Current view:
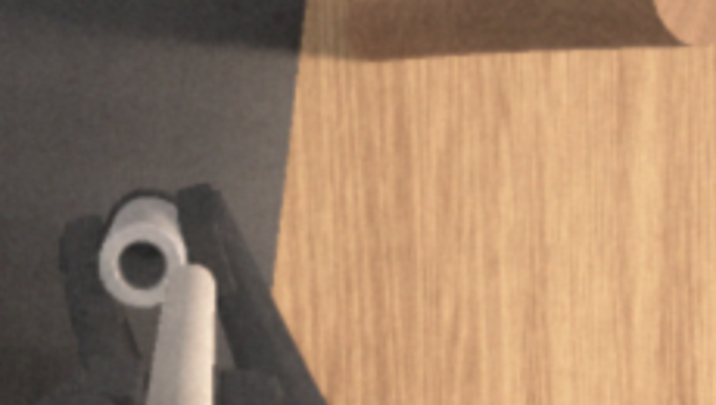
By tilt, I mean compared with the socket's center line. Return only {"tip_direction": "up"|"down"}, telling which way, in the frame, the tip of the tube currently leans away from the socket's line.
{"tip_direction": "up"}
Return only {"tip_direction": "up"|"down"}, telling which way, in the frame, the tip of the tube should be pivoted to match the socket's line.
{"tip_direction": "down"}
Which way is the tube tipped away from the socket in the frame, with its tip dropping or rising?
rising
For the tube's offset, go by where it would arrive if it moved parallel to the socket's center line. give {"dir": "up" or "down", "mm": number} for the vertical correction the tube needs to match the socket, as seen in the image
{"dir": "up", "mm": 2.7}
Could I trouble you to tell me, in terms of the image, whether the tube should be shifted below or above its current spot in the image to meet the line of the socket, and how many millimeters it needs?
Above, 2.7 mm
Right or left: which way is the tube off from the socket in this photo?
It's off to the right.
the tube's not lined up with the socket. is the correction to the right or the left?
to the left
